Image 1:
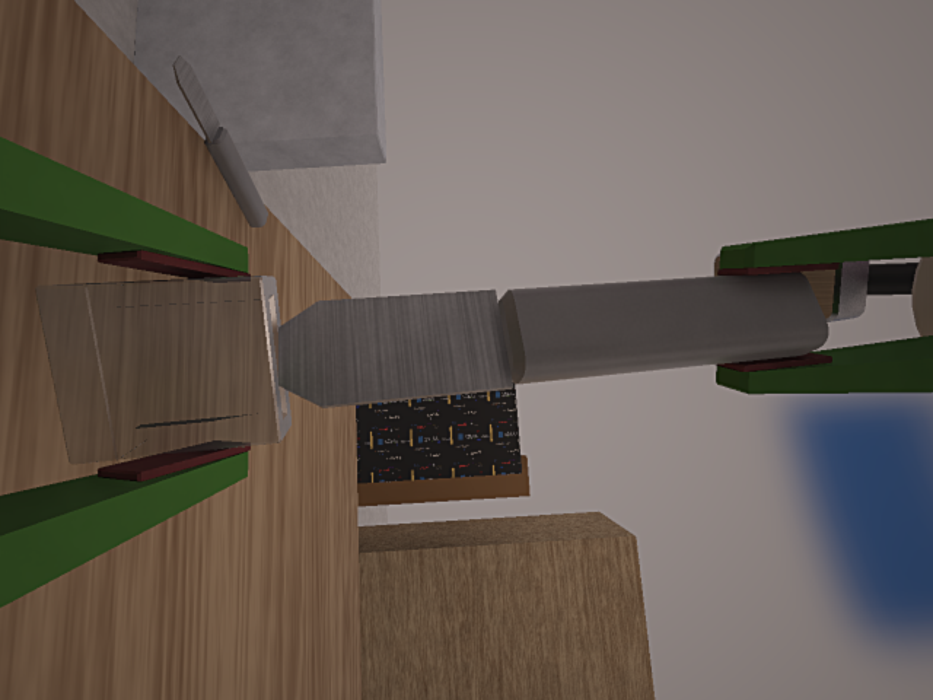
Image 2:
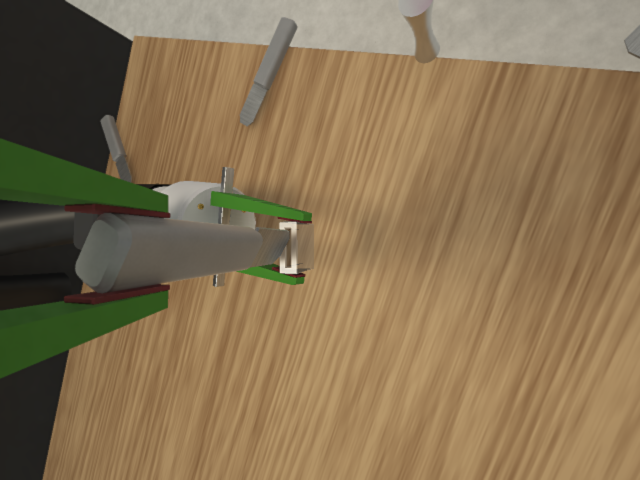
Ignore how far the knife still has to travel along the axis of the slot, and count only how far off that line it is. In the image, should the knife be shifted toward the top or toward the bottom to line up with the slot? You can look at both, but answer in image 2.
Toward the bottom
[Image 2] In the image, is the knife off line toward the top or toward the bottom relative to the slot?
Toward the top
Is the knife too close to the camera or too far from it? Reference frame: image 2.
Too far
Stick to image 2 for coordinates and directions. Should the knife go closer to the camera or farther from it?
Closer
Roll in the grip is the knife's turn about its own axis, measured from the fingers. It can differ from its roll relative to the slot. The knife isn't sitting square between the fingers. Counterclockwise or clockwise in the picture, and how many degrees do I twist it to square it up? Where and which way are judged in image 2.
Counterclockwise, 30°
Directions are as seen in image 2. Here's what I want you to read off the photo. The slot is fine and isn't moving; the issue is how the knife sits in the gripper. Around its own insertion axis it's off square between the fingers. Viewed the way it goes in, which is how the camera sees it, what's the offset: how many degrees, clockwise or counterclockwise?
30 degrees clockwise
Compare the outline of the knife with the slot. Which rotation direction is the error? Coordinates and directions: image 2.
Clockwise
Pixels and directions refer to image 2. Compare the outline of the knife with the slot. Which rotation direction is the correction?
Counterclockwise
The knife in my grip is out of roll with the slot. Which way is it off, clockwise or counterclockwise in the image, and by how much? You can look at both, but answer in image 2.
Clockwise, by 30°.
